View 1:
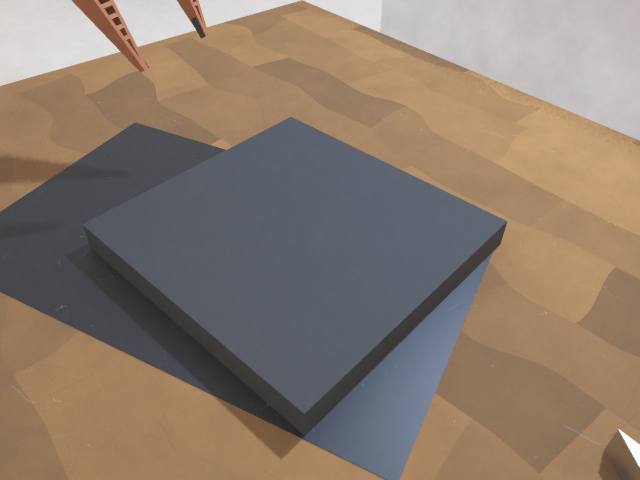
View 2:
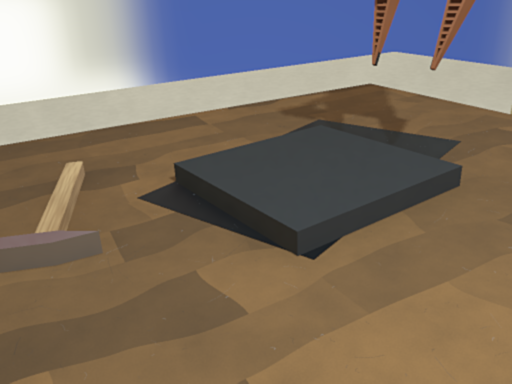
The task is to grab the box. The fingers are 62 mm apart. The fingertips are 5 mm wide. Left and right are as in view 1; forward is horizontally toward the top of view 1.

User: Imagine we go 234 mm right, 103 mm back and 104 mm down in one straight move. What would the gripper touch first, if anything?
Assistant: The box
